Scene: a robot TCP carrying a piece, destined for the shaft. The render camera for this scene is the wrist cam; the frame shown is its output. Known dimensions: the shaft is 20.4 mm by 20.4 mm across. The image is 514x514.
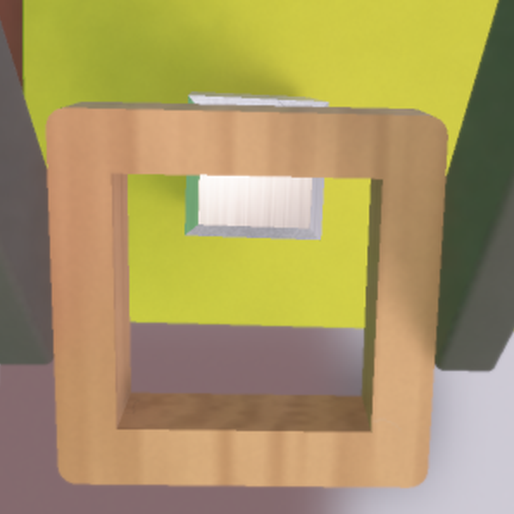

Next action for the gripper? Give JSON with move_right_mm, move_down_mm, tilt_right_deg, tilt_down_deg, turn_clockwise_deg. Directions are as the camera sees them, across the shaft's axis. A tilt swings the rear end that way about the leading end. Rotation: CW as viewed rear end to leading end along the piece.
{"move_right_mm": 1.9, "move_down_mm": -13.6, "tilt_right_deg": 3, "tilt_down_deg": -1, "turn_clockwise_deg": 2}
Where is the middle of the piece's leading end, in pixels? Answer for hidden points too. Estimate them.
(248, 281)
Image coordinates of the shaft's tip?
(256, 170)
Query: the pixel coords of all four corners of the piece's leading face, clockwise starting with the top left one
(67, 100), (430, 109), (412, 446), (78, 442)
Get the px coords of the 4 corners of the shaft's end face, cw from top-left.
(201, 110), (315, 115), (309, 228), (198, 224)
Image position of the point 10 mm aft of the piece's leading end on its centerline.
(246, 299)
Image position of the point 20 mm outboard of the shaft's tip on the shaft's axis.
(263, 185)
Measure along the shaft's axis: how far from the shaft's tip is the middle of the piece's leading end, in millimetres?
Hard to tell from nearly end-on: roughly 6 to 22 mm. A side view would help.
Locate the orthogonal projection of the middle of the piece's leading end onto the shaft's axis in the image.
(261, 180)
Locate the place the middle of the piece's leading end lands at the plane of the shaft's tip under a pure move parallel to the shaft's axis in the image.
(244, 262)
